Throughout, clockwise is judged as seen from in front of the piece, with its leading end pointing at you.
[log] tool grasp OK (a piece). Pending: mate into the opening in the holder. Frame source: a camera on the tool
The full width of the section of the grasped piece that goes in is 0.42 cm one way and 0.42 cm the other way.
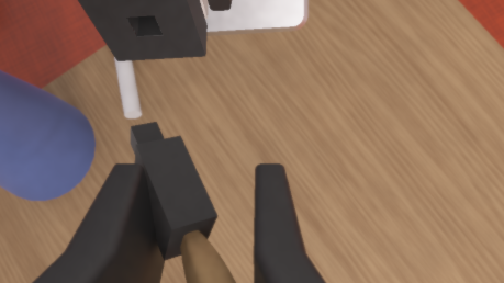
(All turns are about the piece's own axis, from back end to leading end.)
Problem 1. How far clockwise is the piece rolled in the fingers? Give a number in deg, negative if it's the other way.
-18

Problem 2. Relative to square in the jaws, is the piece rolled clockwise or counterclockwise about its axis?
counterclockwise
